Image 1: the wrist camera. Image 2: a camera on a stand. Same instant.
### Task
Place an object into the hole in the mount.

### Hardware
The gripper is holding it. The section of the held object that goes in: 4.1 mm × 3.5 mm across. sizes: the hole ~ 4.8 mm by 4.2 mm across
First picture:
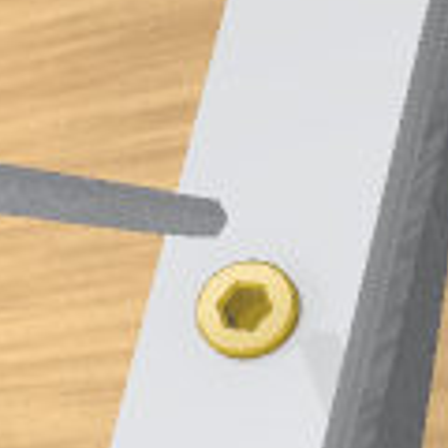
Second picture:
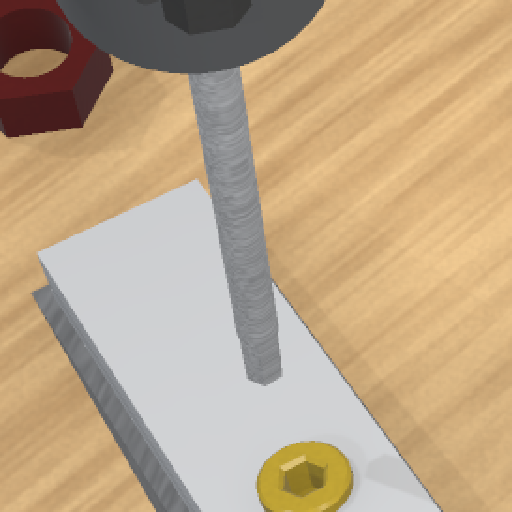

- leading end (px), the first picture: (208, 219)
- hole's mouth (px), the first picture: (244, 305)
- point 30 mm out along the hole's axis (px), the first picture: (134, 186)
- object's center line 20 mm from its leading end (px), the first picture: (112, 205)
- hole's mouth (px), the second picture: (303, 476)
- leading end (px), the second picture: (264, 369)
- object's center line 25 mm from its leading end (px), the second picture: (246, 260)
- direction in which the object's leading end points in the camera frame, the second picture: [-0.09, 0.43, 0.90]
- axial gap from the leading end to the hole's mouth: 14 mm
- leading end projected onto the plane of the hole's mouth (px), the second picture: (289, 452)
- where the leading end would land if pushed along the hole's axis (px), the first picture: (254, 271)

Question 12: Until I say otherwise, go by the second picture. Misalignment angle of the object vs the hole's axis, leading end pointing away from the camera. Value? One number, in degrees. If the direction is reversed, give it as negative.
19.0

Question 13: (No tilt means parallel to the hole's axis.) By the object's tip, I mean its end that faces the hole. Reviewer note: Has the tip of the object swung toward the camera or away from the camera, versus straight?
The tip has swung 19.0° away from the camera.

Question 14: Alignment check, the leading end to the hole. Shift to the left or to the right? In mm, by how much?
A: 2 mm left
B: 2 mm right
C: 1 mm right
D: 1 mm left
C

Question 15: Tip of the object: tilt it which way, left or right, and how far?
2.9° to the right

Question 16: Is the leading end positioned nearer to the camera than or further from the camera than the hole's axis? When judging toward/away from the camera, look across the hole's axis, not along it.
further

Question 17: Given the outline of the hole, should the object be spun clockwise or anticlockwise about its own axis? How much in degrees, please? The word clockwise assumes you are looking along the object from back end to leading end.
4.7° clockwise

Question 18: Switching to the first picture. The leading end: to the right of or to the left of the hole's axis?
right

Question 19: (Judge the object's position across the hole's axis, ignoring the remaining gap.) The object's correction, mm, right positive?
-2 mm
